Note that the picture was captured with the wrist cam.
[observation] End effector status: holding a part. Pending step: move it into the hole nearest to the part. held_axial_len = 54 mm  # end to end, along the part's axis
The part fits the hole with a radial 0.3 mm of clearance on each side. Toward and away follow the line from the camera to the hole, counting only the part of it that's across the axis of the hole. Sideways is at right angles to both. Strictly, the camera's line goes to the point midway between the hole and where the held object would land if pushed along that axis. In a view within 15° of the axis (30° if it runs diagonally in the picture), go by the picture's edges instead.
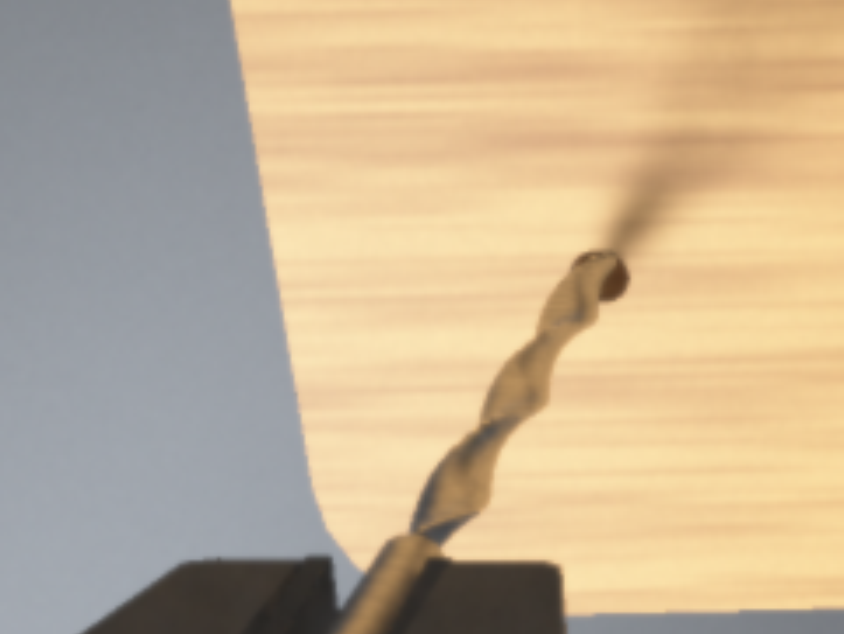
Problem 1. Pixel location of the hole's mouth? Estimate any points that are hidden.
(599, 276)

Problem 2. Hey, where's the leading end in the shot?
(598, 267)

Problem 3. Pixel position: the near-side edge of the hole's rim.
(611, 252)

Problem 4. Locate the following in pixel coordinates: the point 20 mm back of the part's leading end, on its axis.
(487, 445)

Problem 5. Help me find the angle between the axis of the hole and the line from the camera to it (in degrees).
33

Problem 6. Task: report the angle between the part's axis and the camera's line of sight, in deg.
35

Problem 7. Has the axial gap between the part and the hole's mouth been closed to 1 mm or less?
yes

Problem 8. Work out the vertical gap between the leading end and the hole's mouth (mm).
0.3

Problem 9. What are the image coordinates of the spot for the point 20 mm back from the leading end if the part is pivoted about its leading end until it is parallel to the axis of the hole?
(514, 444)

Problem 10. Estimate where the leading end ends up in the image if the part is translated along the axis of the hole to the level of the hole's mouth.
(599, 266)

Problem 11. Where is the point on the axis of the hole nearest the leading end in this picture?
(598, 278)

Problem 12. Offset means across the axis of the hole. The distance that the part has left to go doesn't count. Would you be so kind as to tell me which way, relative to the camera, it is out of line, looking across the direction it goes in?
Toward the camera

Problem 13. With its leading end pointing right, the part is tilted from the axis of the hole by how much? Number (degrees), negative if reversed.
4

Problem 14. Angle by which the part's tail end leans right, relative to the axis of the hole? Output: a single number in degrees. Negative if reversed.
-4

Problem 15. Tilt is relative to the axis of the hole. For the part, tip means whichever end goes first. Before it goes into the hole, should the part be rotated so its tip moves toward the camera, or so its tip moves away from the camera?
It should be rotated so its tip moves away from the camera.

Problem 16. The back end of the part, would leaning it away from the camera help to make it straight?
No

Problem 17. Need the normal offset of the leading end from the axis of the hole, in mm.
0.9
